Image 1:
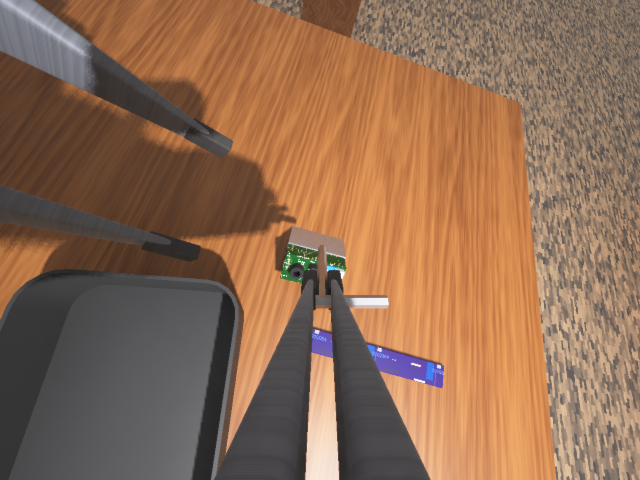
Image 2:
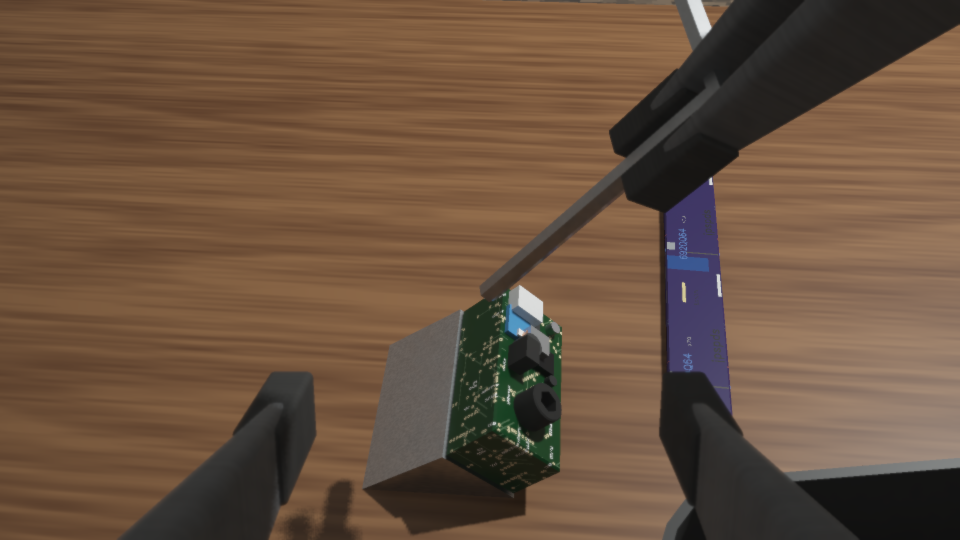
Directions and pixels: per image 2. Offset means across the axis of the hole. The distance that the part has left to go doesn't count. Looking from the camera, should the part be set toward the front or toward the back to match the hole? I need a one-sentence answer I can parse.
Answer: It should be set toward the back.
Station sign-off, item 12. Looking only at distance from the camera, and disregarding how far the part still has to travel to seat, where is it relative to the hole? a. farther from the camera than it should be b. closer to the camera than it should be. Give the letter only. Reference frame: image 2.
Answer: b
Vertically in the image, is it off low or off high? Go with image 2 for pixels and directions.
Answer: High
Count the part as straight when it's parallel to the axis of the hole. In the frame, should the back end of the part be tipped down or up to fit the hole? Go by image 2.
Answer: down
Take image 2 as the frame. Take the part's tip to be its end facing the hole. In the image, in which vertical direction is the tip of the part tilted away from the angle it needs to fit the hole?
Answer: Down
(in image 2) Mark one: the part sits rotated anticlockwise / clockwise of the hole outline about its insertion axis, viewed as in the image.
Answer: anticlockwise
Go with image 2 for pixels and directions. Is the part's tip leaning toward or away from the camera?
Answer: It's leaning away from the camera.
